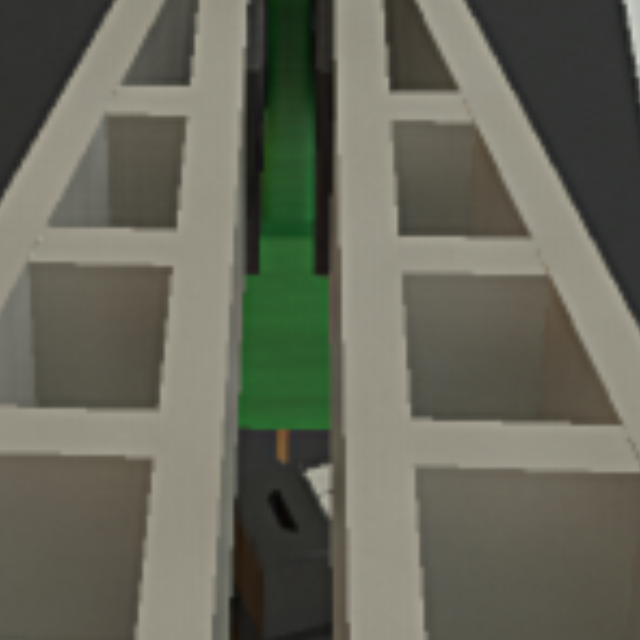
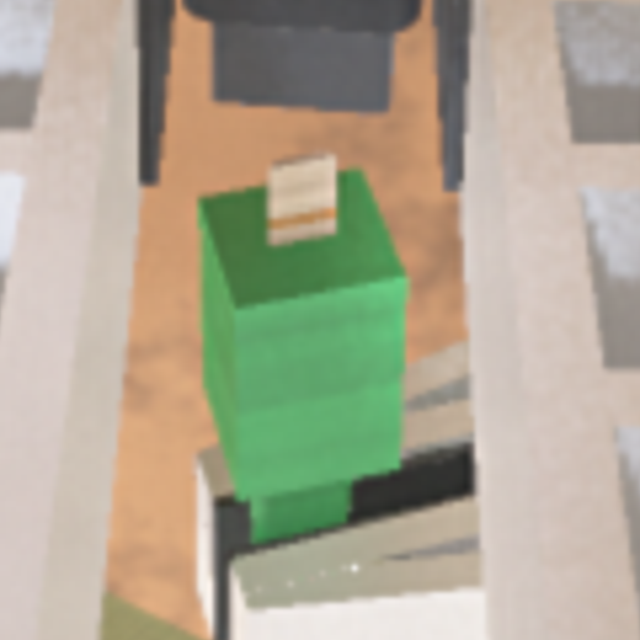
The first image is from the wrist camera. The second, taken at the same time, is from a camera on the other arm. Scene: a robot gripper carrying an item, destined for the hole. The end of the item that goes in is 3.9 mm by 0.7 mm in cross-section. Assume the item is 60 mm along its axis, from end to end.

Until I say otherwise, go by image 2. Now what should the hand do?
Roll the item 20 degrees counterclockwise, as seen from its back end. Then push it straight in.
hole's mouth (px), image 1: x=281, y=511
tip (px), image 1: x=281, y=443
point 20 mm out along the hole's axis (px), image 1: x=284, y=292
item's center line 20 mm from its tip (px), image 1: x=286, y=216
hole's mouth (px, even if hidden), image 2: x=304, y=74
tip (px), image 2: x=301, y=159
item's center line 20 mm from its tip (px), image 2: x=300, y=403
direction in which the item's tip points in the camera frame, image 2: [-0.01, -0.83, -0.56]
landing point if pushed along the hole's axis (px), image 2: x=301, y=74
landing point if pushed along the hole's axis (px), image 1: x=280, y=510

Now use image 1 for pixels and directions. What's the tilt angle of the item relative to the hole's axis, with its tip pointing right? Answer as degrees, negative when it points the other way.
0

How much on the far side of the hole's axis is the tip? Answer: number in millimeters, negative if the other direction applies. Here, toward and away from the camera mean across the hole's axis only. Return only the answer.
0.1
